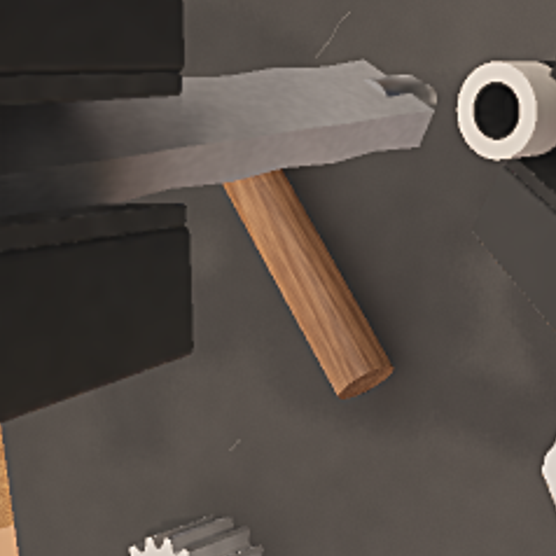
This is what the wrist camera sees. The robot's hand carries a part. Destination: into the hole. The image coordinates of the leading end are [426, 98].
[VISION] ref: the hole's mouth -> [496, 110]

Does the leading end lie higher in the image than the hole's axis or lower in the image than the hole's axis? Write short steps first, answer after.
Leading end at [426, 98], hole at [496, 110]
Gap along the axis ≈ 10.4 mm
Pushed straight in, it lands at [496, 94]
Its miss has a component of 16.0 px toward the top of the picture
Scale that way ≈ 8.86 px/mm
Offset = 16.0 / 8.86 = 1.8 mm
Answer: Higher
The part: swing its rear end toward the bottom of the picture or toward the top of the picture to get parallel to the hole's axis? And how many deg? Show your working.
Leading end at [426, 98]
30 mm back along its center line: [149, 136]
If it were straight, that would be at [146, 111]
The difference has a component of 24.8 px toward the bottom of the picture
At about 12.27 px/mm, that's 24.8 / 12.27 = 2.0 mm
Its rear end leans asin(2.0 / 30) = 4° that way, so its leading end points toward the top of the picture
Answer: Up, 4 deg
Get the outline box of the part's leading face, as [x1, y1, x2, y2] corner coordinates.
[415, 85, 436, 111]
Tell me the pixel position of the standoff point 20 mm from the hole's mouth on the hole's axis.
[351, 120]
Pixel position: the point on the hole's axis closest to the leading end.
[426, 115]
